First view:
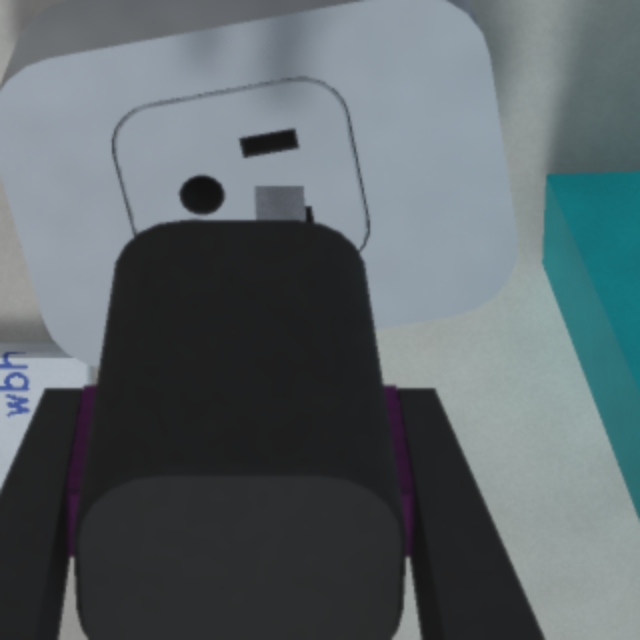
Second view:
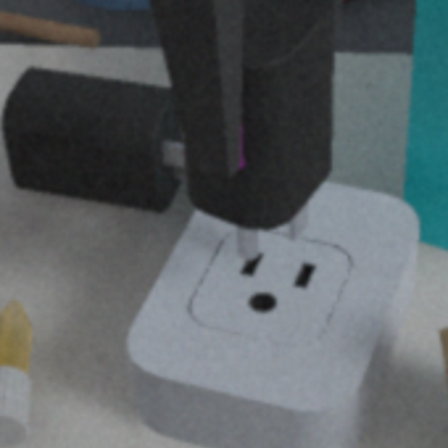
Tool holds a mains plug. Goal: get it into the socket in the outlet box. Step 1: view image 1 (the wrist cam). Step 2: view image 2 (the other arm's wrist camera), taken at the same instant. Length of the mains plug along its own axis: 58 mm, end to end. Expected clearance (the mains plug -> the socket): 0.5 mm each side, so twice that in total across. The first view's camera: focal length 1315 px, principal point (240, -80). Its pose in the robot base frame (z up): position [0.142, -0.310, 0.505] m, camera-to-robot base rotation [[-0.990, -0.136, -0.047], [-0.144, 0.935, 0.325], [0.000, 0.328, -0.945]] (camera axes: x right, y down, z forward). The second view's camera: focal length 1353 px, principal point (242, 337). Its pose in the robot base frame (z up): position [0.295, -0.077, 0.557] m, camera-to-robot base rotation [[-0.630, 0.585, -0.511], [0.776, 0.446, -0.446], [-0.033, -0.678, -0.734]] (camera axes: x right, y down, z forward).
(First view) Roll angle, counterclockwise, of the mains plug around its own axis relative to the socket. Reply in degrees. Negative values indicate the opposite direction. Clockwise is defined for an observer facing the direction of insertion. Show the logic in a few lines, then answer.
Across its leading end, its midline runs from (178, 231) to (301, 231)
Matched to the socket, that would run from (179, 242) to (300, 220)
So it's rolled about 11° clockwise
Answer: -11
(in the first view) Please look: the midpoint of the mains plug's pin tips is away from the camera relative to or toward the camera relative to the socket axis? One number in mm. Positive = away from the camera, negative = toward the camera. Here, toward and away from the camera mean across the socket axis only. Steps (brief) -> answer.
The first view: leading end at (240, 231), socket at (242, 188)
The second view: leading end at (262, 237), socket at (271, 284)
Let g be the gap along the axis, d the offset away from the first view's camera, and s the offset to the right in the first view
s ≈ -0.3 mm
In the first view it looks 5.6 mm out along the axis: 0.51 g + 0.86 d = 5.6
In the second view it looks 10.3 mm out along the axis: 0.71 g - 0.36 d + 0.61 s = 10.3
Solving: g = 13.9 mm, d = -1.7 mm
Answer: -1.7
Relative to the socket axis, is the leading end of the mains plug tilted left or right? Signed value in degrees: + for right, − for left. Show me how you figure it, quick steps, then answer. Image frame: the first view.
Leading end at (240, 231)
50 mm back along its center line: (240, 517)
If it were straight, that would be at (240, 517)
The difference has a component of 0.0 px left
At about 10.36 px/mm, that's 0.0 / 10.36 = 0.0 mm
Its back end leans asin(0.0 / 50) = 0° that way
Answer: 0
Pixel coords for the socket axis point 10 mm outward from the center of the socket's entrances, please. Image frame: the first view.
(242, 226)
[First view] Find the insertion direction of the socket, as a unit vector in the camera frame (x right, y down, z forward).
[0.00, -0.33, 0.94]
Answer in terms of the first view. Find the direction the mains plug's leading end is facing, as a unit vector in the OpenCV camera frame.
[0.00, -0.33, 0.94]
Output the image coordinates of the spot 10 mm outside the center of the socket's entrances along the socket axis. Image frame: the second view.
(270, 252)
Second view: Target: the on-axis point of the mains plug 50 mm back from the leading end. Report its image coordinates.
(256, 47)
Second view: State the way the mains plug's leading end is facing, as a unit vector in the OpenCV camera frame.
[0.03, 0.68, 0.73]
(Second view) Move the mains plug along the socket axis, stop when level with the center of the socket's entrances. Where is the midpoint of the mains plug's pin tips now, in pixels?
(263, 282)
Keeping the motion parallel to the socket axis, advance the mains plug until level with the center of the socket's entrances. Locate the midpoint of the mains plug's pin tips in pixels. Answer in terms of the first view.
(240, 177)
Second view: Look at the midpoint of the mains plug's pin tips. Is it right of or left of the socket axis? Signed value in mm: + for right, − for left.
-1.7
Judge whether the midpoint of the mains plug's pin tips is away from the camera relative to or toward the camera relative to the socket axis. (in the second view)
Away
